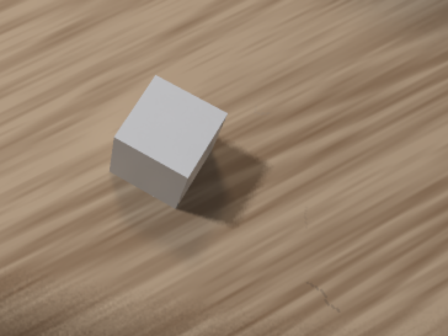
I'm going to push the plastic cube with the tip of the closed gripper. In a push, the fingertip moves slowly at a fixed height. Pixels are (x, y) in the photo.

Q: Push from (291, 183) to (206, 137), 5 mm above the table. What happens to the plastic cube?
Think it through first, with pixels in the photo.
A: In the photo, it goes mostly left.
The center of mass is at (165, 143). Projected to the push's height, it's at (163, 152).
The push's line passes above the center of mass.
Pushing left, above the center of mass, turns it counterclockwise.
Answer: It slides, and turns counterclockwise by about 45° (seen from above).
